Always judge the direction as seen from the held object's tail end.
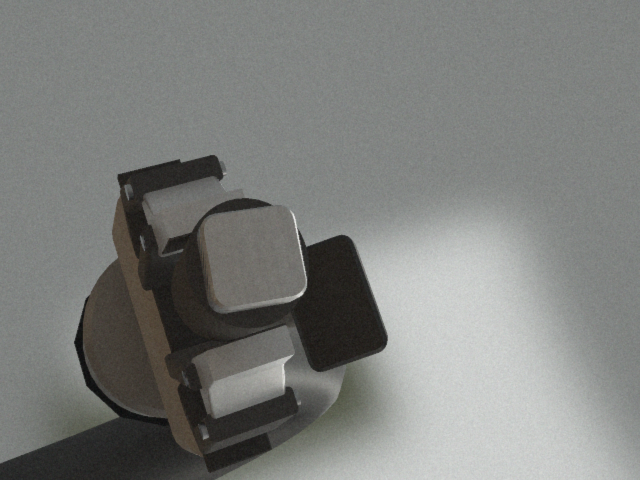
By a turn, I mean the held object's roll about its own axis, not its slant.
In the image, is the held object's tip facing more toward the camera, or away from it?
Toward

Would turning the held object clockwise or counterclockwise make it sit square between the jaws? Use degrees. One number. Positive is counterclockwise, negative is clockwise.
-8
